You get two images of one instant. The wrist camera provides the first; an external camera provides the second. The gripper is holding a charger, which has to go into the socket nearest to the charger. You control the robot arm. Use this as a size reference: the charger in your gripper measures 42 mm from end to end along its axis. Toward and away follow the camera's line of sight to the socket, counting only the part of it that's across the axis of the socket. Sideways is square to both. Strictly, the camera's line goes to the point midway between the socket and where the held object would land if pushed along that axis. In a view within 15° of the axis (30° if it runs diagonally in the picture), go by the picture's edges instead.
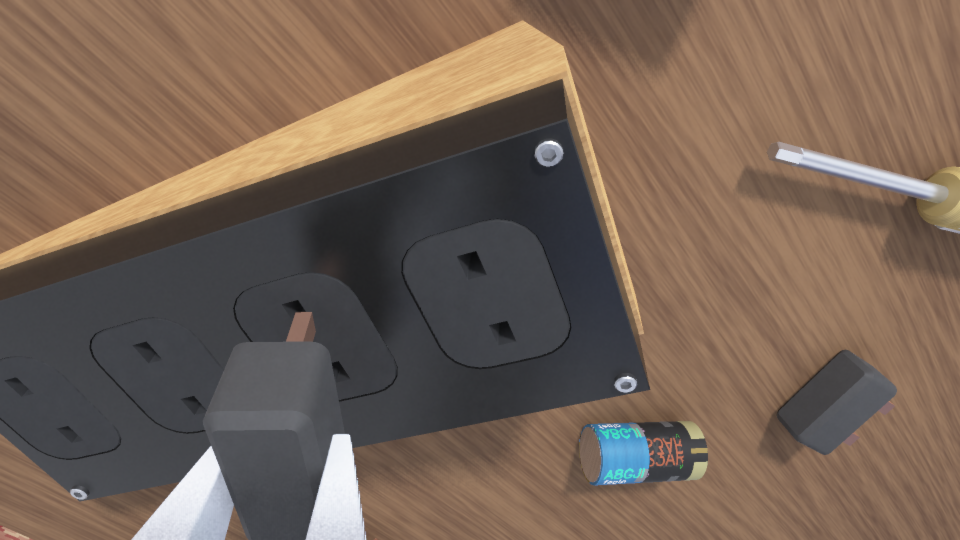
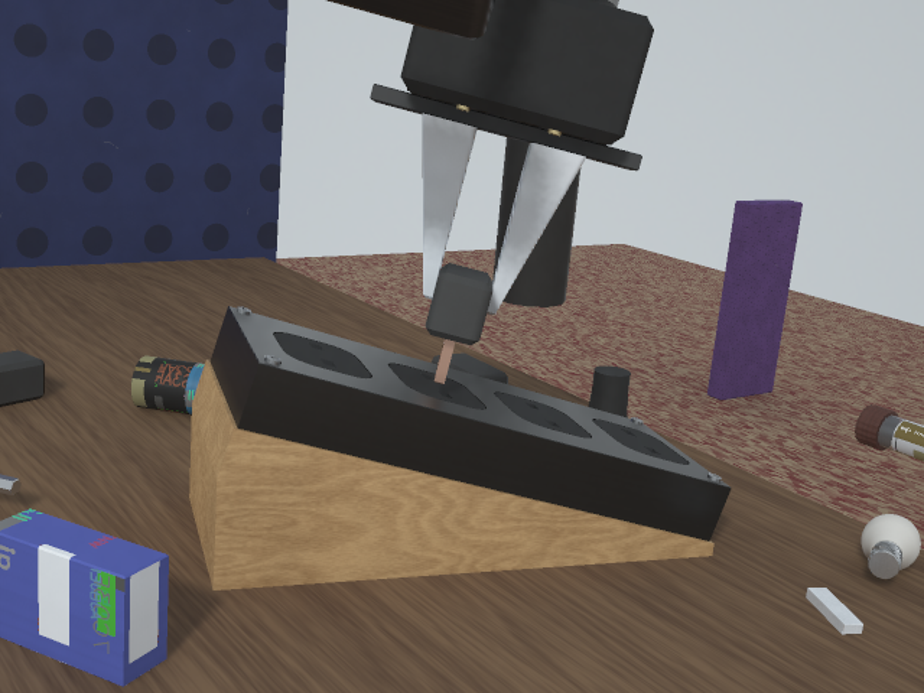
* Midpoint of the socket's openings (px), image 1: [317, 343]
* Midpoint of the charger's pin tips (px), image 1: [313, 353]
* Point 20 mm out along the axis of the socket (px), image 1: [294, 399]
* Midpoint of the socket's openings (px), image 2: [436, 385]
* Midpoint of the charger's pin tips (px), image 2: [440, 376]
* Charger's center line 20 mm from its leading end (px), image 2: [453, 327]
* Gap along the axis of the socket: 3.8 mm
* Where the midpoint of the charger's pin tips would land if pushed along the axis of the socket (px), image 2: [436, 385]
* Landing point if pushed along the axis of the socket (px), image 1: [317, 343]
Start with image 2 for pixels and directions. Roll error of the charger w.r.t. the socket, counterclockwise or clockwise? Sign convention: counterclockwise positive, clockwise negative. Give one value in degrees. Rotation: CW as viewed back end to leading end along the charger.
-21
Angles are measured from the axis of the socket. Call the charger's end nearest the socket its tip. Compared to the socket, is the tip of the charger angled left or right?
Right.
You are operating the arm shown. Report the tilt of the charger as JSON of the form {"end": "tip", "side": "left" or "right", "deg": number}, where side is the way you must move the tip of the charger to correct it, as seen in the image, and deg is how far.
{"end": "tip", "side": "left", "deg": 5}
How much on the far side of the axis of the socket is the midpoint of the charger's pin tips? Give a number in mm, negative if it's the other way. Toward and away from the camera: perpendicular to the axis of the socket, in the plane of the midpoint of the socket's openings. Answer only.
-0.1
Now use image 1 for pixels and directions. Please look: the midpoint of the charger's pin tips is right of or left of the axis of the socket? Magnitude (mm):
0.2 mm left
